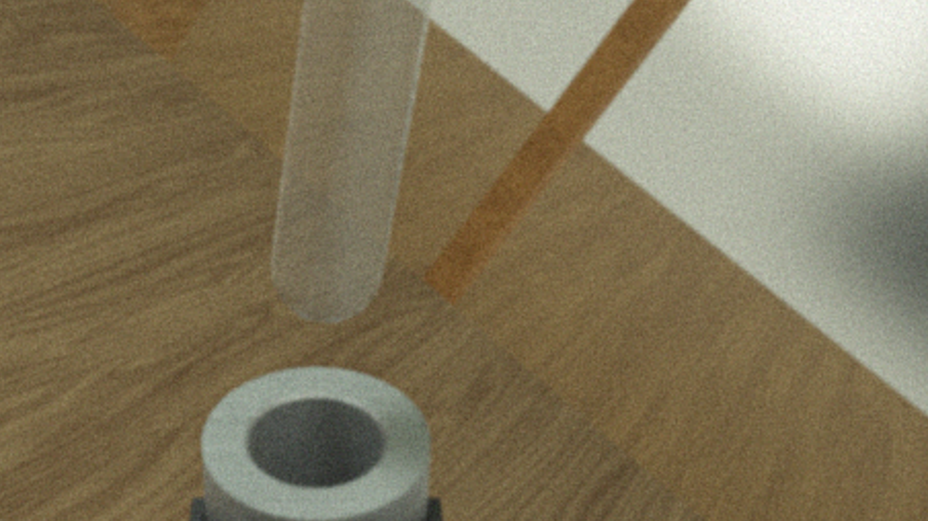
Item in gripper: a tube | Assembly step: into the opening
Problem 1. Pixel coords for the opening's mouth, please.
x=316, y=438

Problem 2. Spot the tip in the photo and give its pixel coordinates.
x=319, y=311

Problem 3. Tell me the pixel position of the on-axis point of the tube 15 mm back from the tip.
x=346, y=140

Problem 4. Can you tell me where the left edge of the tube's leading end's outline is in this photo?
x=295, y=308

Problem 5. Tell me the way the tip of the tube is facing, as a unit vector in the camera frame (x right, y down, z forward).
[-0.12, 0.83, 0.54]

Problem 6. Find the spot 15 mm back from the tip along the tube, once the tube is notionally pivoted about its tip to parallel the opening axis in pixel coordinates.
x=320, y=139

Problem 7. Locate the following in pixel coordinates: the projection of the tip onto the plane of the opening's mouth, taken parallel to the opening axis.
x=319, y=422

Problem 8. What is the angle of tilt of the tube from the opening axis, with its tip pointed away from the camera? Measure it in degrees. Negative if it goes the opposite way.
0

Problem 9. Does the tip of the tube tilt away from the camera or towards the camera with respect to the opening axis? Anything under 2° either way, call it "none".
none

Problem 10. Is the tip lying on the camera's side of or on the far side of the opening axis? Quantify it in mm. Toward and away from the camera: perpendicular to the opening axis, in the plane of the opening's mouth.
2.0 mm to the far side

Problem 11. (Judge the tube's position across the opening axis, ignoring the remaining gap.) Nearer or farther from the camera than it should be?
farther

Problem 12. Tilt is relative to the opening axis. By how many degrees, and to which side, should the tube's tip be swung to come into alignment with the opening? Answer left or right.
7 degrees, right
